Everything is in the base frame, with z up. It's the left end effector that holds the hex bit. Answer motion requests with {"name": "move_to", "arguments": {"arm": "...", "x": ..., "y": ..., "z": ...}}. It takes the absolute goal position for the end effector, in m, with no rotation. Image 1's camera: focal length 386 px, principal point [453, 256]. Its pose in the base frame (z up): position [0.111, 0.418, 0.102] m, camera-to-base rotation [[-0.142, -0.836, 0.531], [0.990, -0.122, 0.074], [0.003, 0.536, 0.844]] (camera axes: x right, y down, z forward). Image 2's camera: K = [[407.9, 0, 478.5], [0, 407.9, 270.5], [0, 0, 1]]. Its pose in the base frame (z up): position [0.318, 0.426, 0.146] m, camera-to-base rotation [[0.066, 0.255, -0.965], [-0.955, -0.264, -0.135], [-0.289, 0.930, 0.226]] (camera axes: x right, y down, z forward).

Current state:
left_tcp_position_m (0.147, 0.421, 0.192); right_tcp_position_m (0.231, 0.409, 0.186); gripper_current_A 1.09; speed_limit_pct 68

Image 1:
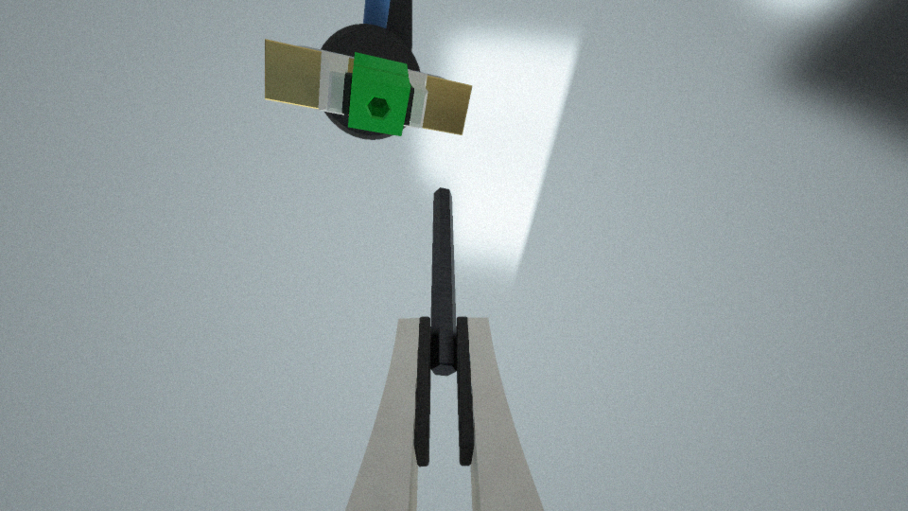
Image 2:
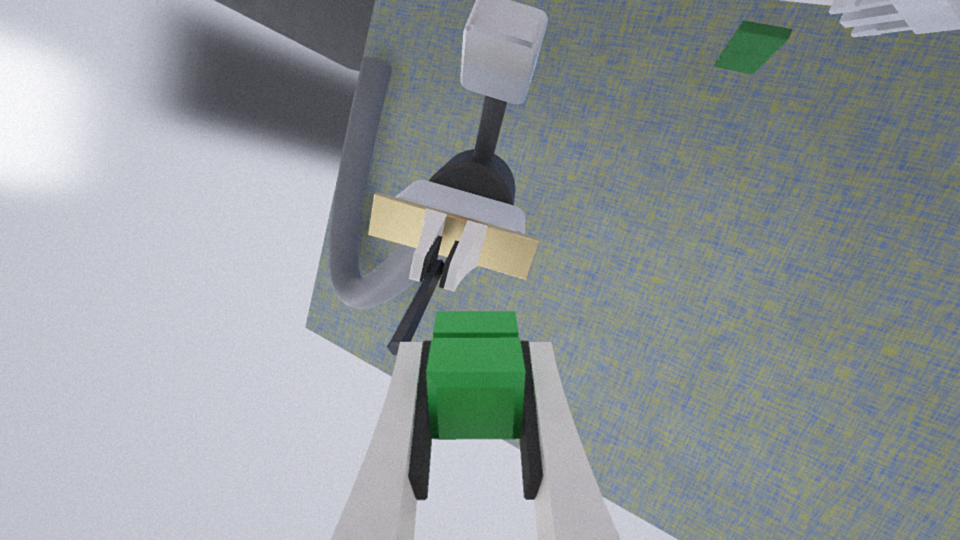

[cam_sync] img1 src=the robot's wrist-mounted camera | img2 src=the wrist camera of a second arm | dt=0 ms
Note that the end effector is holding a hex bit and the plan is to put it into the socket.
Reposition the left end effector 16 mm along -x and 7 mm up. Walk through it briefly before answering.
Now at (0.147, 0.421, 0.192)
Move by (-0.016, 0.000, 0.007)
x: 0.147 - 0.016 = 0.131
y: 0.421 + 0.000 = 0.421
z: 0.192 + 0.007 = 0.199
Final answer: {"name": "move_to", "arguments": {"arm": "left", "x": 0.131, "y": 0.421, "z": 0.199}}
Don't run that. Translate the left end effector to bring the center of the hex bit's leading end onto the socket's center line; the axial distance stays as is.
{"name": "move_to", "arguments": {"arm": "left", "x": 0.152, "y": 0.403, "z": 0.169}}
